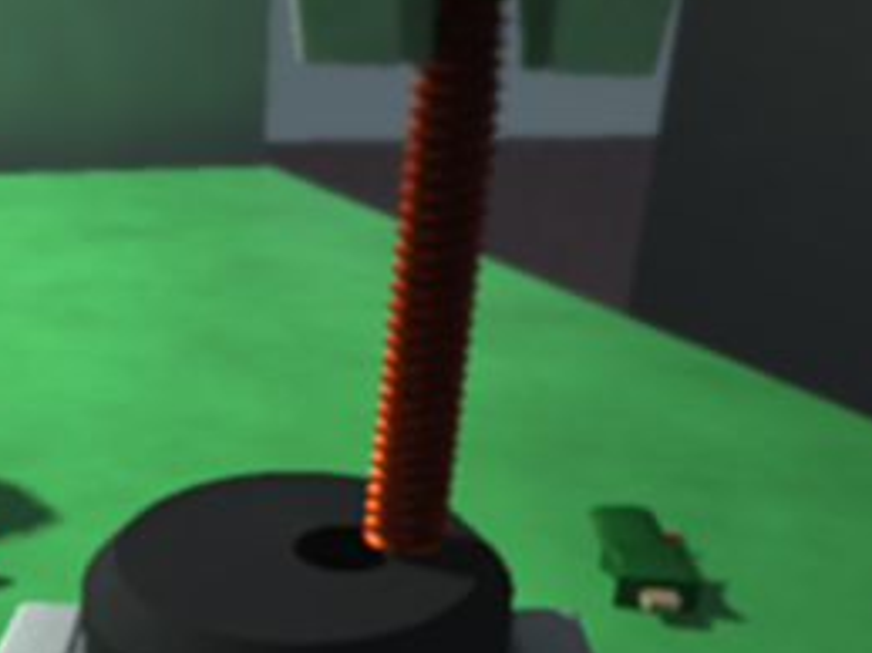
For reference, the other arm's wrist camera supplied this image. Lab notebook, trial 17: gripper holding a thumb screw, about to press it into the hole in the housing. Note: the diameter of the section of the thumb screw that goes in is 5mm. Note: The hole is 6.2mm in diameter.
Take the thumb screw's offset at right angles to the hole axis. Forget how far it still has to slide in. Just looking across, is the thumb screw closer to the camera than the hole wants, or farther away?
farther away

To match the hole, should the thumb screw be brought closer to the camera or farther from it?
Closer

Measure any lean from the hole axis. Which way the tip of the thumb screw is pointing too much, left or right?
It points too much to the left.

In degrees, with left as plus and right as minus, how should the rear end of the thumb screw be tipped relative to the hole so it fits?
+3.2°

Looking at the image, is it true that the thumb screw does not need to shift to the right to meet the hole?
Yes

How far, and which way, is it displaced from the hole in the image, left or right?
3.5 mm right
